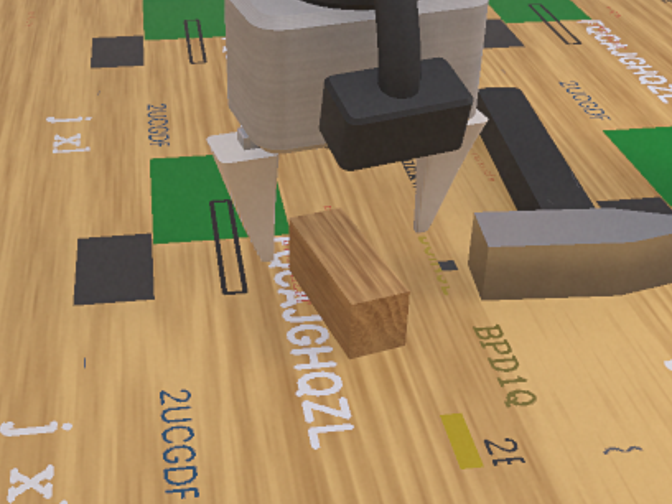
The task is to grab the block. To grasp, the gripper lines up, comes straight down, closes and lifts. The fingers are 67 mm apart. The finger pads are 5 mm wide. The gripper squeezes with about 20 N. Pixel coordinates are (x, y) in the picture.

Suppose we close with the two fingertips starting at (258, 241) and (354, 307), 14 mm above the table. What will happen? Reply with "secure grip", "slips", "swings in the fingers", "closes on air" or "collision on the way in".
collision on the way in
